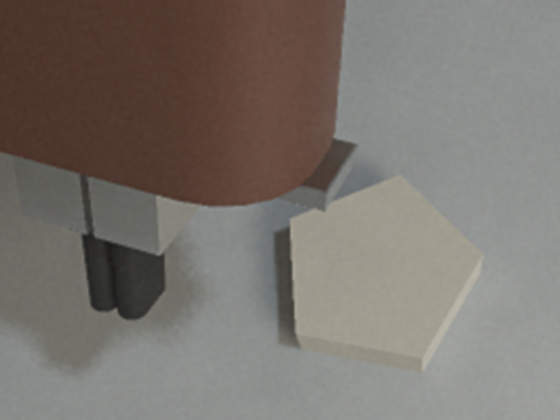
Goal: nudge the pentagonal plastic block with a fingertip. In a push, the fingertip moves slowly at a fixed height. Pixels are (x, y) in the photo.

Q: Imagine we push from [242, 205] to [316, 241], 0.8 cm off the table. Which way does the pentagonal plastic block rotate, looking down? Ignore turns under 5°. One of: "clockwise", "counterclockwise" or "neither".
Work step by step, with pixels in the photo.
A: In the photo, it goes mostly right.
The center of mass is at [379, 274].
The push's line passes through the center of mass.
Pushing right, through the center of mass, slides it with almost no turn.
Answer: neither
